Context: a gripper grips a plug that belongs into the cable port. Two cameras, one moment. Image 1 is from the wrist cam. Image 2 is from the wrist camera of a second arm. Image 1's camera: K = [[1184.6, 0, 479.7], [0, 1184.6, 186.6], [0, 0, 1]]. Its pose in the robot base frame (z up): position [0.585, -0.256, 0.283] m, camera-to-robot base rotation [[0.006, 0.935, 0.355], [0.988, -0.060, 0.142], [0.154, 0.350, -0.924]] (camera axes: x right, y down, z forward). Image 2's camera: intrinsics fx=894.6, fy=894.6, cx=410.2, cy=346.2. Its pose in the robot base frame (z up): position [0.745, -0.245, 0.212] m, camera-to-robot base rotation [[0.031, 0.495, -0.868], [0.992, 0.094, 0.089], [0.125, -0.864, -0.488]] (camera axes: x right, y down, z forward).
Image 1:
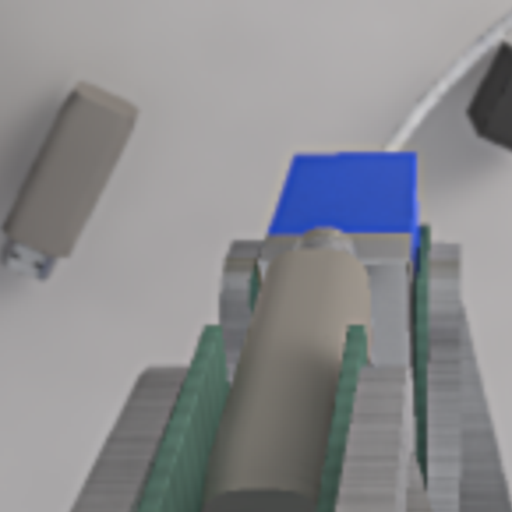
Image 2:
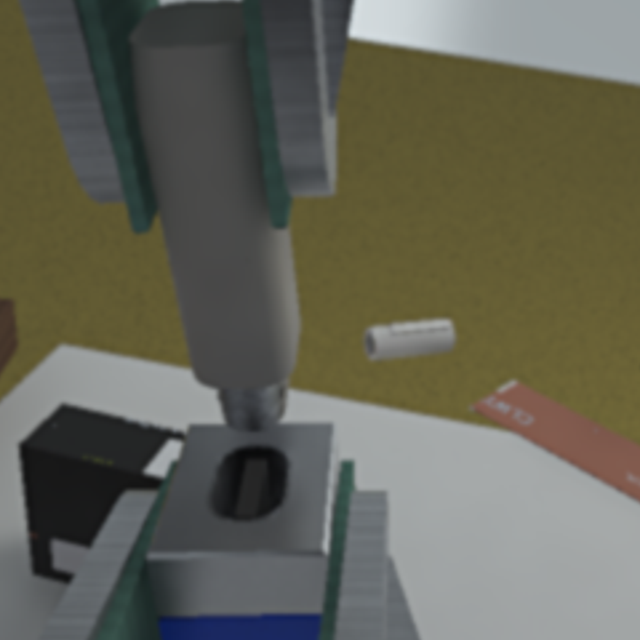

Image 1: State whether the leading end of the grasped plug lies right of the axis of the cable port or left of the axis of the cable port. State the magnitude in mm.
3.1 mm left

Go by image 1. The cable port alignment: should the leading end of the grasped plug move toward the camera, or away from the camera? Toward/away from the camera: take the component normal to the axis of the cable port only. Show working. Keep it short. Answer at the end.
Image 1: leading end at (327, 272), cable port at (338, 347)
Image 2: leading end at (257, 399), cable port at (250, 481)
Let g be the gap along the axis, d the offset away from image 1's camera, and s the offset to the right in image 1
s ≈ -3.1 mm
In image 1 it looks -8.9 mm out along the axis: 0.49 g + 0.87 d + 0.02 s = -8.9
In image 2 it looks 10.3 mm out along the axis: 0.79 g - 0.57 d - 0.24 s = 10.3
Solving: g = 3.4 mm, d = -12.1 mm
Answer: Away

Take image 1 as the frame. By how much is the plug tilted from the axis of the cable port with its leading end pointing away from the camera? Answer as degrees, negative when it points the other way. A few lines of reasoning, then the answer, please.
If it were straight, the plug would be seen about 26° from end-on
It's seen about 32° from end-on
Its rear end leans 32 - 26 = 6° away from the camera, so its leading end points toward the camera
Answer: -6

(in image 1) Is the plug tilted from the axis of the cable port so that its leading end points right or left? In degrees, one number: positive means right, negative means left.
0

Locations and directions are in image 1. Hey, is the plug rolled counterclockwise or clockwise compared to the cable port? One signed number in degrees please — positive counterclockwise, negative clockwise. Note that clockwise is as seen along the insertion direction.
0

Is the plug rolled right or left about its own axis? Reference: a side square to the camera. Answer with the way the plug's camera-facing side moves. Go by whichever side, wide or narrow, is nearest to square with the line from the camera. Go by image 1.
Left

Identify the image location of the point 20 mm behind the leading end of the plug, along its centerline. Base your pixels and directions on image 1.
(306, 368)

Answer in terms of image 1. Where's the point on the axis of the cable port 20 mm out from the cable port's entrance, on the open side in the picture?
(323, 432)

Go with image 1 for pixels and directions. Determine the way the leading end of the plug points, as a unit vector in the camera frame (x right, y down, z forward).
[0.00, -0.46, 0.89]

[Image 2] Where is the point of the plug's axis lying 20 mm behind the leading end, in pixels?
(235, 266)

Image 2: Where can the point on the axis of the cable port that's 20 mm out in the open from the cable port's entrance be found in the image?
(234, 335)

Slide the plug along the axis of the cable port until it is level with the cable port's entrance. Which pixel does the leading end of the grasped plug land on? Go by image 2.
(259, 421)

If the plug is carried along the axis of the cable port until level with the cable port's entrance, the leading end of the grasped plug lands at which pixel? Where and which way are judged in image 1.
(329, 261)

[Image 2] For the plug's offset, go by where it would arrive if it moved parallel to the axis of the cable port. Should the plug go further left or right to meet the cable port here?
left

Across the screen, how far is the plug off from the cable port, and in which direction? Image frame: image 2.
1.8 mm to the right
